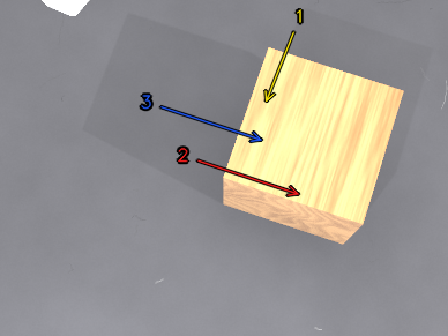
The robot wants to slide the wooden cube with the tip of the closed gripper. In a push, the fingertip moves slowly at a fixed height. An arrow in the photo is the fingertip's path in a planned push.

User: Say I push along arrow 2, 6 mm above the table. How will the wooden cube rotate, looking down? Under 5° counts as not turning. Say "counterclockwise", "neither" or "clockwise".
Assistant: counterclockwise

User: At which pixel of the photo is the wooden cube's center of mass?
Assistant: (307, 151)

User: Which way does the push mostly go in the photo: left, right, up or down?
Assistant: right
